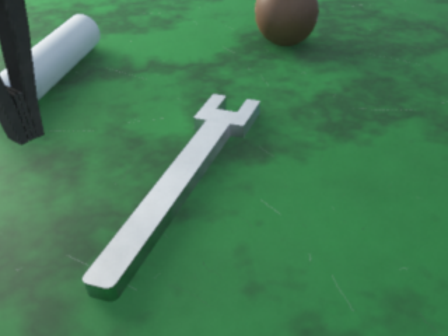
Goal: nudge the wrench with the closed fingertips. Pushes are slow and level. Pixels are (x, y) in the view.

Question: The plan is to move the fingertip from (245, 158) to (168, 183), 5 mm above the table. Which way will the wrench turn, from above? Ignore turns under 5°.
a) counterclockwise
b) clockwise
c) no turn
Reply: b
